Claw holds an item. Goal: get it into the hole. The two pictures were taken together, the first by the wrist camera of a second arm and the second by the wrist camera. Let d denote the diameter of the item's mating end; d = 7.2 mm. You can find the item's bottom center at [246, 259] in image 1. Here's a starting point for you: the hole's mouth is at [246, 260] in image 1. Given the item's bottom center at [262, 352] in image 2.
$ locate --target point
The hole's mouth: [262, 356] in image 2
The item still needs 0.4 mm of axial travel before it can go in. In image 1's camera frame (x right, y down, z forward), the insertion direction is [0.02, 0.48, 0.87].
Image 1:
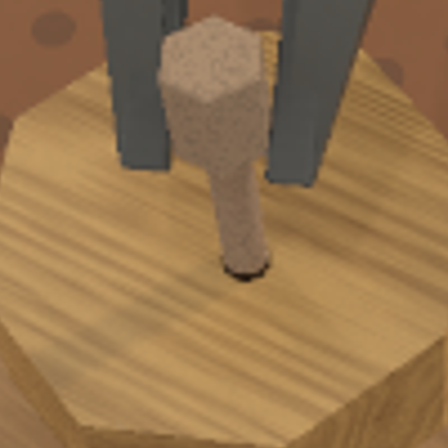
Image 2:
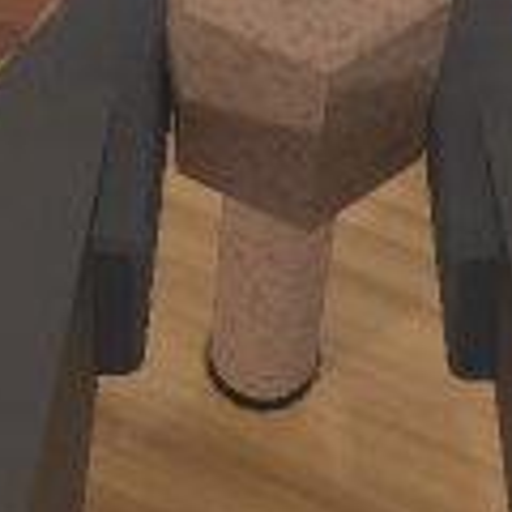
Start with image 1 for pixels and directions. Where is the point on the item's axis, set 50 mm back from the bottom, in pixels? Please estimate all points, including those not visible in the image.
[210, 56]
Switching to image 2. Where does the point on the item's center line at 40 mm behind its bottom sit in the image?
[299, 32]
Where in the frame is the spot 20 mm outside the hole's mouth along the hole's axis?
[268, 182]
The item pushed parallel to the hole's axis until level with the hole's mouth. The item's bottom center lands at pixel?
[262, 355]
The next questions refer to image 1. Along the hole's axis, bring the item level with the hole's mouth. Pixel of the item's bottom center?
[246, 260]
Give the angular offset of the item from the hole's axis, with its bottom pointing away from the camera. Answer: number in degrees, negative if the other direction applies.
-6
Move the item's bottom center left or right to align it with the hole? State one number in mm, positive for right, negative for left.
0.0
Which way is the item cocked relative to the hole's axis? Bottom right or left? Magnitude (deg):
0°
